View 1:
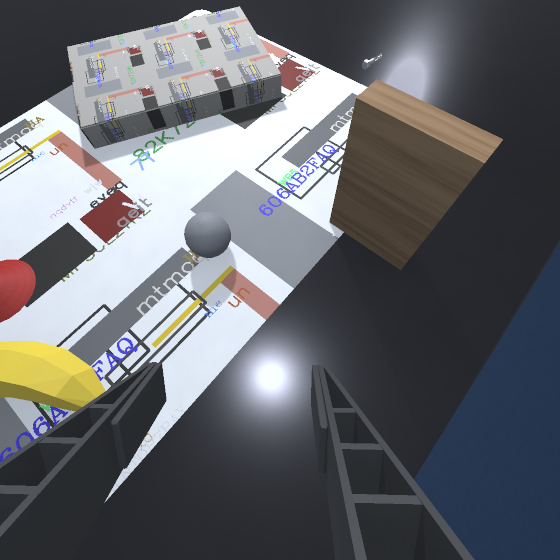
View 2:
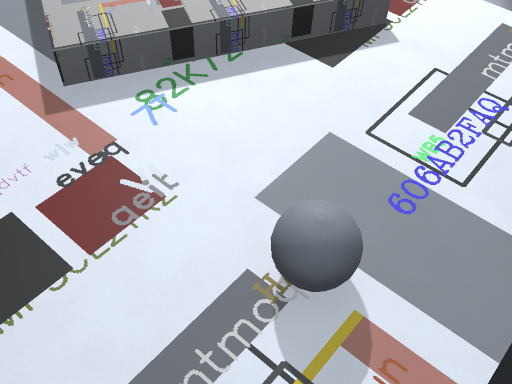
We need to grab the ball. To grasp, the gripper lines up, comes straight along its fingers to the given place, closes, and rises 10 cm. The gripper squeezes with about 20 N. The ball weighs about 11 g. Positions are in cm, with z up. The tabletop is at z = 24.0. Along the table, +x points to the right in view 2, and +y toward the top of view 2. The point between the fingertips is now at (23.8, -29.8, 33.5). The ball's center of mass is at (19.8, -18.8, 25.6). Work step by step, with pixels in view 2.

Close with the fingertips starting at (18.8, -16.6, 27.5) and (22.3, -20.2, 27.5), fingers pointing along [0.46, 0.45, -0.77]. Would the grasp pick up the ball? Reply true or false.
Open fingertips: (289, 166) and (403, 250)
Their height above the table: 3.5 cm
Way in: clear.
The fingers overlap it by 0.3 cm from their tips.
They meet a corner or a slope.
That's too steep for friction to hold.
Answer: false
